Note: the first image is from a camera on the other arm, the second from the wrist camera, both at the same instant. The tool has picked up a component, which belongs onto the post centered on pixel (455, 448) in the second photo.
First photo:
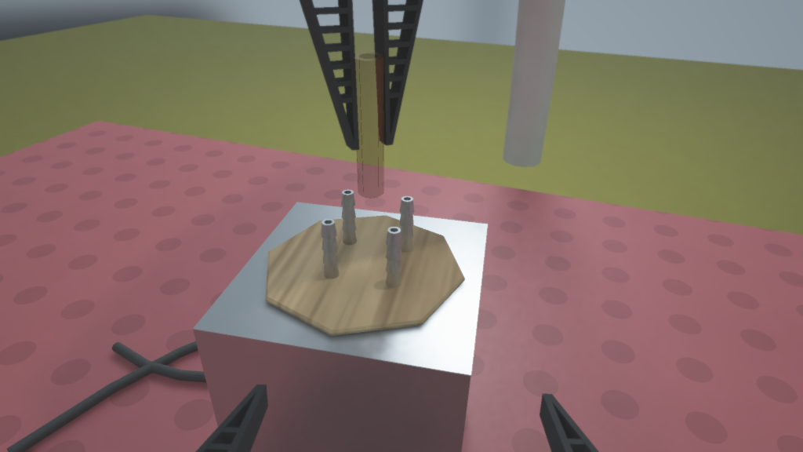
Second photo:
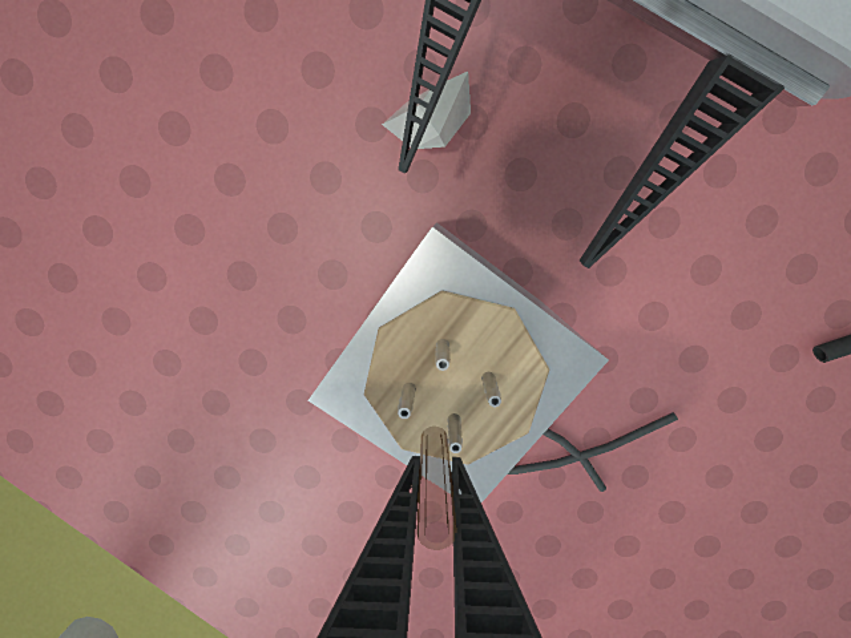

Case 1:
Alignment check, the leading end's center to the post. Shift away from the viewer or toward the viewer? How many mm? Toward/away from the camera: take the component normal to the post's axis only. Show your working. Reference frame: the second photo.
The second photo: leading end at (434, 438), post at (455, 448)
The first photo: leading end at (371, 191), post at (347, 192)
Let g be the gap along the axis, d the offset away from the second photo's camera, and s the offset to the right in the second photo
s ≈ -7.6 mm
In the second photo it looks -3.6 mm out along the axis: 0.51 g + 0.86 d + 0.04 s = -3.6
In the first photo it looks -0.2 mm out along the axis: 0.89 g + 0.43 d - 0.15 s = -0.2
Solving: g = 0.5 mm, d = -4.1 mm
Answer: Away, 4.1 mm
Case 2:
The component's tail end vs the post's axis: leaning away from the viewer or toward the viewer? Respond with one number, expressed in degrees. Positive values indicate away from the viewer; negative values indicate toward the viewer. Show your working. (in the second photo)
If it were straight, the component would be seen about 30° from end-on
It's seen about 26° from end-on
Its tail end leans 30 - 26 = 4° toward the viewer, so its leading end points away from the viewer
Answer: -4
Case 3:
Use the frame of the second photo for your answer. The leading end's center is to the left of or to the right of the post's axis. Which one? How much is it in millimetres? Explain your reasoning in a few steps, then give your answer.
Leading end at (434, 438), post at (455, 448)
Gap along the axis ≈ 0.5 mm
Pushed straight on, it lands at (434, 437)
Its miss has a component of 21.4 px to the left
Scale that way ≈ 2.8 px/mm
Offset = 21.4 / 2.8 = 7.6 mm
Answer: Left, 7.6 mm
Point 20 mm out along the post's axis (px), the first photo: (345, 141)
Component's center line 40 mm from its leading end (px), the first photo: (368, 86)
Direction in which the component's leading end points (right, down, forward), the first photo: [-0.02, 0.82, 0.58]
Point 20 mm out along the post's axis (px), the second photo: (457, 482)
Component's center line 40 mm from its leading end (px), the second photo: (436, 507)
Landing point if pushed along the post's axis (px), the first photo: (371, 193)
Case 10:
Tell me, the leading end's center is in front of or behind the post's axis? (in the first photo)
In front
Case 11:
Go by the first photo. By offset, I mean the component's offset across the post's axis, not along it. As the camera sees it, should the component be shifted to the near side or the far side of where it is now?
the far side
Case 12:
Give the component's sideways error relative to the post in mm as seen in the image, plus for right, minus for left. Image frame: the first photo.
+8.6 mm
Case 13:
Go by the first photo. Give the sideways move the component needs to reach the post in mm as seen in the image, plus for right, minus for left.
-8.6 mm
